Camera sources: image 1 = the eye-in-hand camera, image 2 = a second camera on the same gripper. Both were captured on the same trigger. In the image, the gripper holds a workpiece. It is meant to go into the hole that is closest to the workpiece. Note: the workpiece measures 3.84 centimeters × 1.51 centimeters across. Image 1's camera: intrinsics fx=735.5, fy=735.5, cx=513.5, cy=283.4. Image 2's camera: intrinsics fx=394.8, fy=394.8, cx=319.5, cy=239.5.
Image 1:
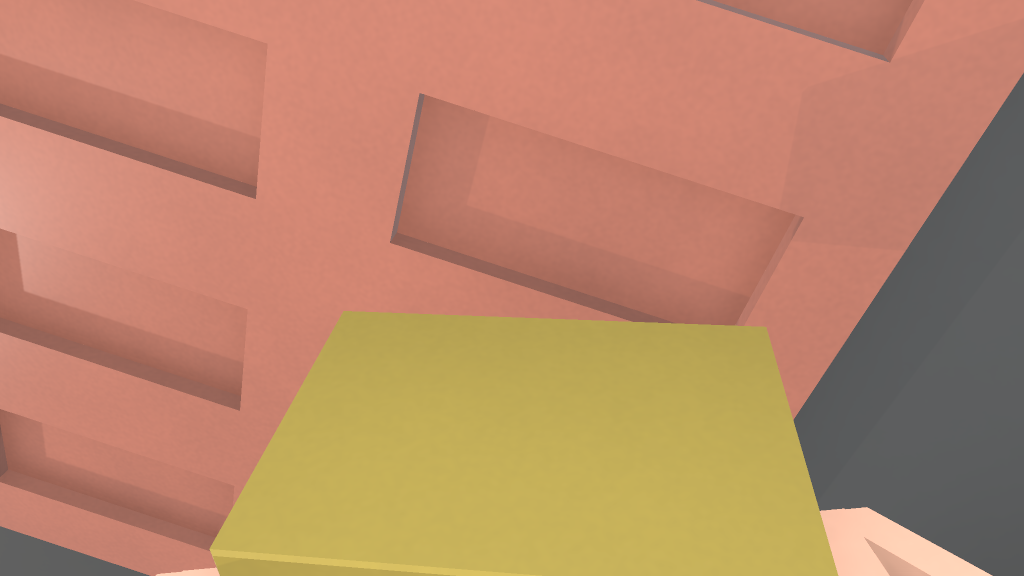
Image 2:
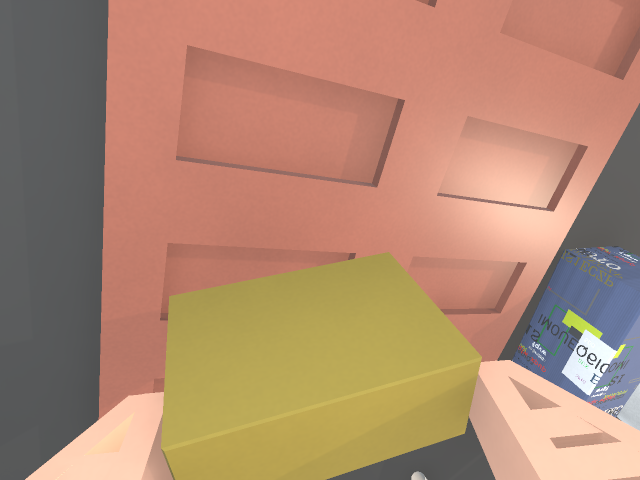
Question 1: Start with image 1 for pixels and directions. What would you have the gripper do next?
Swing the workpiece's back end 3 degrees to the left, pivoting on its leading end. Turn it 17 degrees clockwise, as seen from its back end. Move the workpiece 7.4 mm nearer to the camera. Then guide it straight in.
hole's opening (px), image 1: (583, 230)
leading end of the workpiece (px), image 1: (548, 381)
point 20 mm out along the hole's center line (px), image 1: (562, 333)
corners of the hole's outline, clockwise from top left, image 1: (419, 92), (804, 217), (728, 353), (389, 242)
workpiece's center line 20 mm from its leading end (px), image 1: (526, 555)
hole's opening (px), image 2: (263, 285)
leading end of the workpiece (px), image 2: (289, 306)
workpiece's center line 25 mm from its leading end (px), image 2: (332, 423)
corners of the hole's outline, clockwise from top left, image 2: (167, 242), (356, 253), (335, 317), (159, 320)
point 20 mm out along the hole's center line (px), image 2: (287, 345)
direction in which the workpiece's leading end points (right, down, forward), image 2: [-0.29, -0.46, 0.84]
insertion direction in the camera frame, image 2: [-0.34, -0.46, 0.82]
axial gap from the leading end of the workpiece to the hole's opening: 17.9 mm
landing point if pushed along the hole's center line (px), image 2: (266, 256)
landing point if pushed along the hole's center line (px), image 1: (569, 285)
